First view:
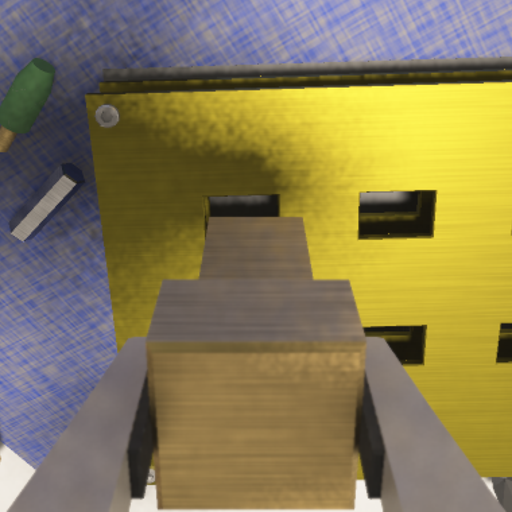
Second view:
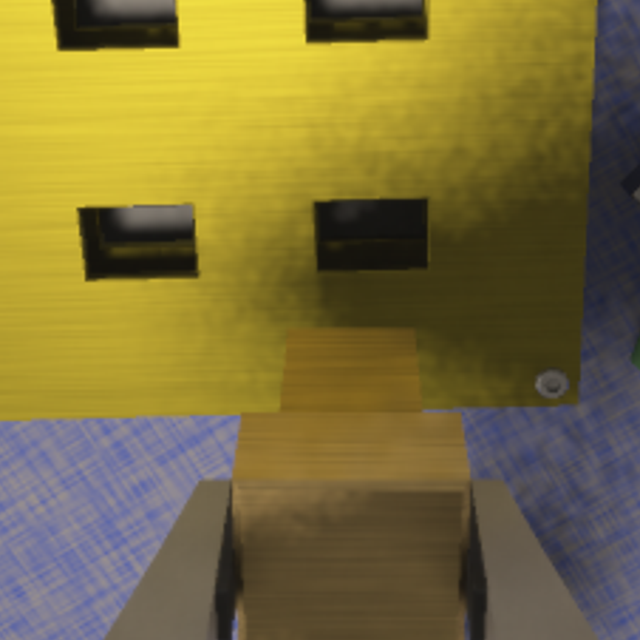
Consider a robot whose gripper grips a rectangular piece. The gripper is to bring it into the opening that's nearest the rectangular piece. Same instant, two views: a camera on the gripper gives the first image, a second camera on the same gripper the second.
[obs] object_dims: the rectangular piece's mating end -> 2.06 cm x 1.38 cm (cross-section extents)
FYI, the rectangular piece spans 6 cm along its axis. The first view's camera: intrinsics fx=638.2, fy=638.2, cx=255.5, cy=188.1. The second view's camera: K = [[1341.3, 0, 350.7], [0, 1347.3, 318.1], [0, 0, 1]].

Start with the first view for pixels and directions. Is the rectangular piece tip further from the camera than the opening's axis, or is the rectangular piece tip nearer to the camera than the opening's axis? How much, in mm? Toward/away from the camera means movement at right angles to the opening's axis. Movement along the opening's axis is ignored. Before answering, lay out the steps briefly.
The first view: tip at (255, 245), opening at (242, 219)
The second view: tip at (351, 366), opening at (372, 236)
Let g be the gap along the axis, d the offset away from the first view's camera, and s the offset to the right in the first view
s ≈ 3.7 mm
In the first view it looks 5.6 mm out along the axis: 0.4 g + 0.92 d - 0.02 s = 5.6
In the second view it looks 21.2 mm out along the axis: 0.36 g - 0.93 d - 0.07 s = 21.2
Solving: g = 35.6 mm, d = -9.3 mm
Final answer: nearer, 9.3 mm
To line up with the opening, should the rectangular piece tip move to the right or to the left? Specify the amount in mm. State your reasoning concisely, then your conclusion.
Tip at (255, 245), opening at (242, 219)
Gap along the axis ≈ 35.6 mm
Pushed straight in, it lands at (255, 189)
Its miss has a component of 13.1 px to the right
Scale that way ≈ 3.58 px/mm
Offset = 13.1 / 3.58 = 3.7 mm
Final answer: left, 3.7 mm
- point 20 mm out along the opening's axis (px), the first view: (240, 251)
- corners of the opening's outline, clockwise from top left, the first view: (203, 197), (278, 195), (279, 241), (206, 243)
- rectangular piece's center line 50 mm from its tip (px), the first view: (255, 389)
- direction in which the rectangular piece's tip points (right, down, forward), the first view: [0.00, -0.35, 0.94]
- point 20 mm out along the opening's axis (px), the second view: (373, 278)
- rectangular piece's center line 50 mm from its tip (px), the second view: (351, 538)
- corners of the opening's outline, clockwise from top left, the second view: (314, 202), (427, 198), (428, 269), (317, 272)
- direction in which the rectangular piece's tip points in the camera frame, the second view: [0.00, -0.42, 0.91]
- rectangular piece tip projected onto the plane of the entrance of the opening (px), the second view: (351, 281)
